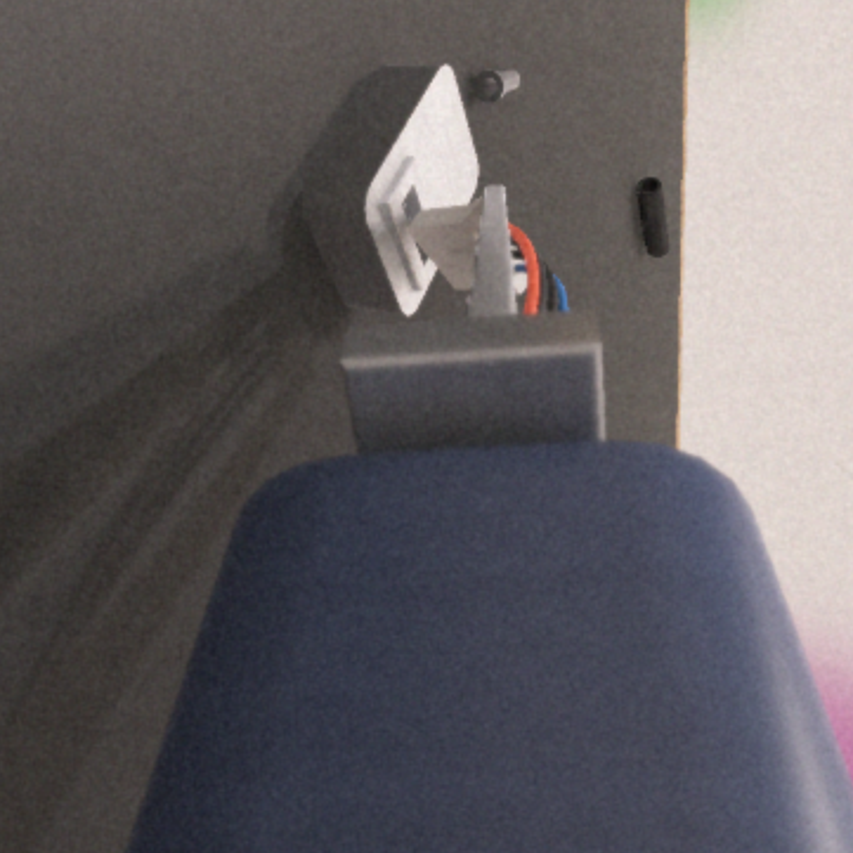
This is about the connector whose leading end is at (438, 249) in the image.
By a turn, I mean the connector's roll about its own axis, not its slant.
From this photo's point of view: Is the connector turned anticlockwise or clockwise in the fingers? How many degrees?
22° anticlockwise
